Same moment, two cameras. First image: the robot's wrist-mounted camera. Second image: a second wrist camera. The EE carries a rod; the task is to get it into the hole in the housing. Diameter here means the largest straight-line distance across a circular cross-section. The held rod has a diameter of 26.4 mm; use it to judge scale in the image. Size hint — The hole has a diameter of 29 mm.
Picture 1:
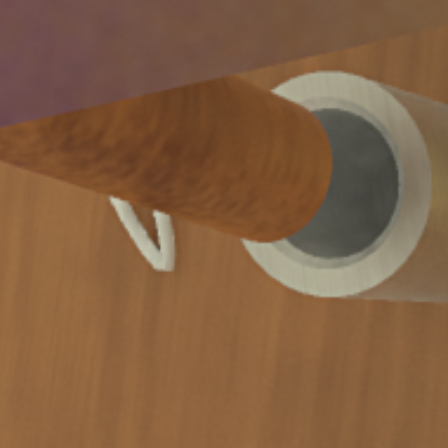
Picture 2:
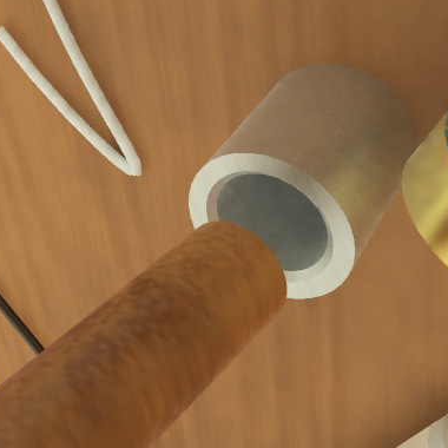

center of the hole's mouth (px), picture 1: (321, 181)
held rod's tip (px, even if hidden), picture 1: (274, 172)
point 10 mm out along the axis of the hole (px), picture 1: (293, 176)
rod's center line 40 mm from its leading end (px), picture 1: (123, 114)
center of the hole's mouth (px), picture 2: (266, 227)
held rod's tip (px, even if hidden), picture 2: (239, 268)
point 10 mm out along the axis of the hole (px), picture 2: (249, 250)
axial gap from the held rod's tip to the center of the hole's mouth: 17 mm
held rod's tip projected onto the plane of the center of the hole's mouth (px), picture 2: (268, 227)
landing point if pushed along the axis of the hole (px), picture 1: (323, 181)
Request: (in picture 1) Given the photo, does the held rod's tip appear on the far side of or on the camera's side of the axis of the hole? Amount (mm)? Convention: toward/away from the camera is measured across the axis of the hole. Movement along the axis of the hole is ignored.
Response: 0 mm
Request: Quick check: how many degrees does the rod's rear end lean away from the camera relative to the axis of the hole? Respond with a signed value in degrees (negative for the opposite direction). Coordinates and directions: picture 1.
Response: +5
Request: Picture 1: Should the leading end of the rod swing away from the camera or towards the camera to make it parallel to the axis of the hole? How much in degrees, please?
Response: away, 5°
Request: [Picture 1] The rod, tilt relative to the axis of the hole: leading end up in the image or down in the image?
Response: down
